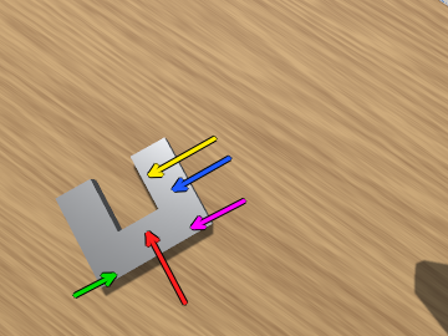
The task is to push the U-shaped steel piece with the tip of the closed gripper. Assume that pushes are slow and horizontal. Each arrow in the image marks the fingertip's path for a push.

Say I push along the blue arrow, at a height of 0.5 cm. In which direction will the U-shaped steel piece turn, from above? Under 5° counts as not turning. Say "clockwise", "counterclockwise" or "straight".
straight

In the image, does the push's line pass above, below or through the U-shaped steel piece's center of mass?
Through it

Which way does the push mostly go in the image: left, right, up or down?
left

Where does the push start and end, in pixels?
From [229, 158] to [174, 189]
